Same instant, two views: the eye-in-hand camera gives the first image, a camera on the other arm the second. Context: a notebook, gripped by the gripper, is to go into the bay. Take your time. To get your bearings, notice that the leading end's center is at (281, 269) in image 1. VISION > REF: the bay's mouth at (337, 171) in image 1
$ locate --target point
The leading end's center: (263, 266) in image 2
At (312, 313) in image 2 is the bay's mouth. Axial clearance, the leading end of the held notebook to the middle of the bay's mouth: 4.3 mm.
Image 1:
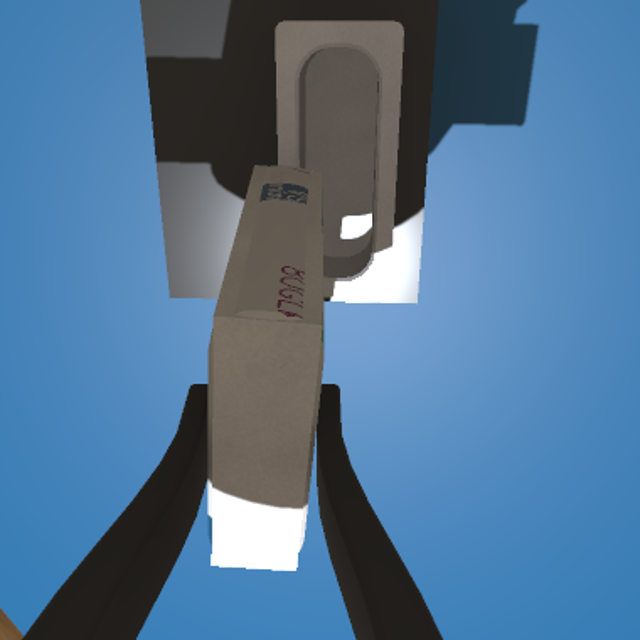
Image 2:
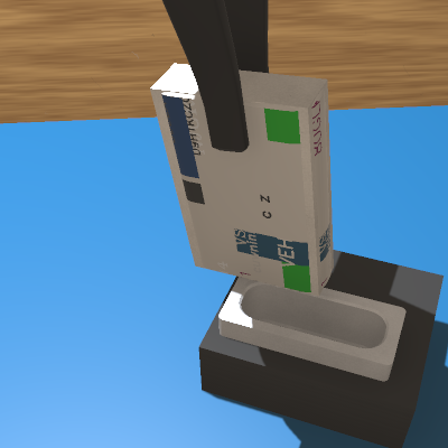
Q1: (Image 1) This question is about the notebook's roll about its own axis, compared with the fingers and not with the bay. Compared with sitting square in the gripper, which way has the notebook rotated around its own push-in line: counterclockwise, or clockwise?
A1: It has rotated clockwise, by 5.3 degrees.
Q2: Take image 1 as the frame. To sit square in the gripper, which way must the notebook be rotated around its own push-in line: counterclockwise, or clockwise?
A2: It must be rotated counterclockwise, by 5.3 degrees.
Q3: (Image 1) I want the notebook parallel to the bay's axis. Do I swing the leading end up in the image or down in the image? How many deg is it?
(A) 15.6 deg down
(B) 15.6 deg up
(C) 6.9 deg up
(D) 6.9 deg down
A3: D
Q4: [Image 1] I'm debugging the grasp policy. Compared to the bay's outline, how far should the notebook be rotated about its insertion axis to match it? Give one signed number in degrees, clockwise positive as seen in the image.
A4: -5.3°
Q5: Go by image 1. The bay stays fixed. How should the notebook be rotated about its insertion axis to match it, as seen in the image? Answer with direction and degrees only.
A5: counterclockwise 5.3 degrees
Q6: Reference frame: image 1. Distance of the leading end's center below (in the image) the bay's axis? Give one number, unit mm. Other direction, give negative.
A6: +28
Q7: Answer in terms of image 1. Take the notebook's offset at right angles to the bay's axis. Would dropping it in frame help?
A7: No
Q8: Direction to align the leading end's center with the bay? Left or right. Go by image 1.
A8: Right
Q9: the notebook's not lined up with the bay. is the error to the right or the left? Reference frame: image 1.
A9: to the left
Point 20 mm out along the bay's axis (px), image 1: (334, 184)
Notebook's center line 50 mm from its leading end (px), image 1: (272, 352)
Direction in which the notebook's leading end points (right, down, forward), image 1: [0.00, -0.57, 0.82]
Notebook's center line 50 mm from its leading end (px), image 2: (251, 177)
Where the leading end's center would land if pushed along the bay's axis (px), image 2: (263, 273)
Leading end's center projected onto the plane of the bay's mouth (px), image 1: (283, 265)
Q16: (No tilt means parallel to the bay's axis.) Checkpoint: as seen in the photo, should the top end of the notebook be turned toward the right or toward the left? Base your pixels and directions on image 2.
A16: right
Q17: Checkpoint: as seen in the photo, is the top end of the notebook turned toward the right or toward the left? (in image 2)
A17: left
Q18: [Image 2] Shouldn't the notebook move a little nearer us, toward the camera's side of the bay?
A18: Yes
